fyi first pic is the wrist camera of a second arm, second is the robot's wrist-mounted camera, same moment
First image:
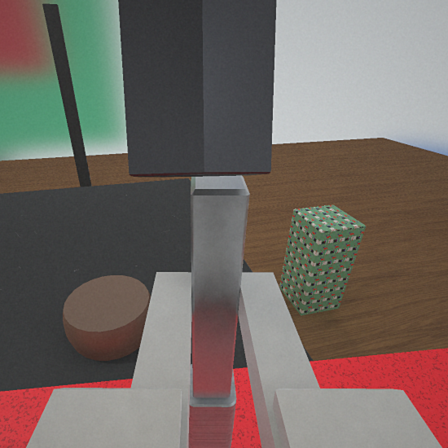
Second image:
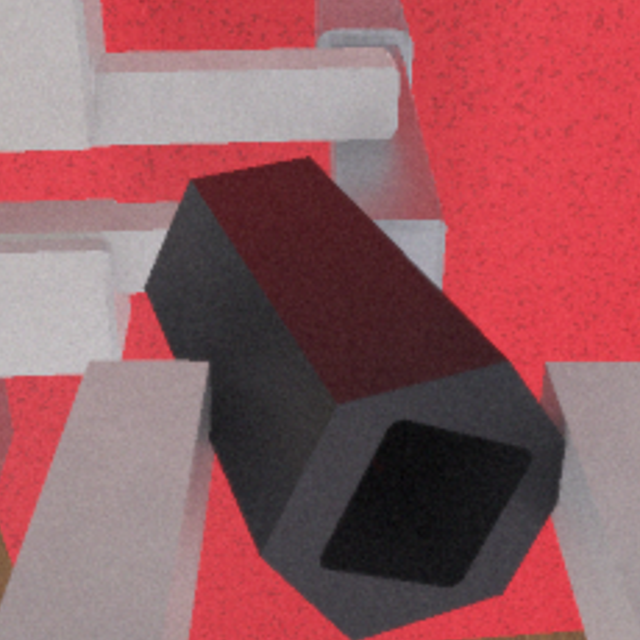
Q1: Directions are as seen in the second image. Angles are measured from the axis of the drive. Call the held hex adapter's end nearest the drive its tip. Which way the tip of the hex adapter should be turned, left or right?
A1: It should be turned to the right.

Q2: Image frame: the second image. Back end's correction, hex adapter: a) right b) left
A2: b

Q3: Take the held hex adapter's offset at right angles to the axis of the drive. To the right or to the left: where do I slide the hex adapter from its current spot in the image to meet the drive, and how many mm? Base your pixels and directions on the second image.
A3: To the right, 14.4 mm

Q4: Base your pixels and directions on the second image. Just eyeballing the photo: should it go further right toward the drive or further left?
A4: It should go further right.

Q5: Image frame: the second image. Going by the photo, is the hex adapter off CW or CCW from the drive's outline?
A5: It's off 26.3° CW.

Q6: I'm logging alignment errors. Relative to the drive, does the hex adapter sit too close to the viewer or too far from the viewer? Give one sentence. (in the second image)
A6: It sits too close to the viewer.

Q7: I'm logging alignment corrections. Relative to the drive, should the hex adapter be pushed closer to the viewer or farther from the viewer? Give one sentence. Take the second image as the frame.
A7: It should be pushed farther from the viewer.
